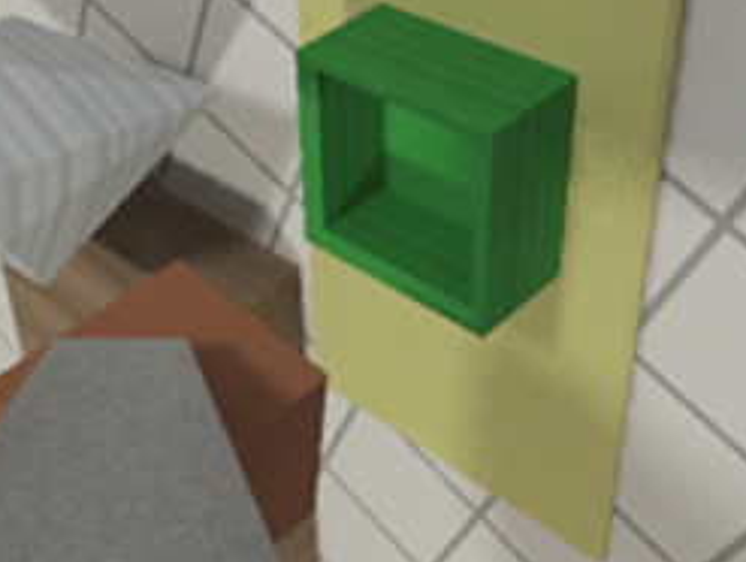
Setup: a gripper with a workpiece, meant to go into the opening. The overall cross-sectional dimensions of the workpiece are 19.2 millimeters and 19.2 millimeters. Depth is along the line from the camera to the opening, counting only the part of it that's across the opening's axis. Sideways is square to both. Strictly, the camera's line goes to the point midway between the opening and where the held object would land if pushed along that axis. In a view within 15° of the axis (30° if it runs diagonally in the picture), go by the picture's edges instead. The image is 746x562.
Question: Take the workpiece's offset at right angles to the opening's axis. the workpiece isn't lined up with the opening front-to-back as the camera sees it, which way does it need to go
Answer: back, away from the camera

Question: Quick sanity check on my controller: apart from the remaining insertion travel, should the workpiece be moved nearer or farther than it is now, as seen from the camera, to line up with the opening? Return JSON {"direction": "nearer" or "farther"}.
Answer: {"direction": "farther"}

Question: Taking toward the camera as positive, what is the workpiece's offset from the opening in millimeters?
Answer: 6.8 mm

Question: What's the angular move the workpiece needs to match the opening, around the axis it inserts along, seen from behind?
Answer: 7 degrees counterclockwise

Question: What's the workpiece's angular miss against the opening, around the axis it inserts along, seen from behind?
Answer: 7 degrees clockwise

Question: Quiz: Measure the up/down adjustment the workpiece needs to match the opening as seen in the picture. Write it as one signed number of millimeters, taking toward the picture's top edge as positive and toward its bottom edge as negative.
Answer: +7.8 mm

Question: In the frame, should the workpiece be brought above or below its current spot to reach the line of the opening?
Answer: Above

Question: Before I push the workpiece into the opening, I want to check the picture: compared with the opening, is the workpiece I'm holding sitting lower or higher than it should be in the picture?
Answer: lower
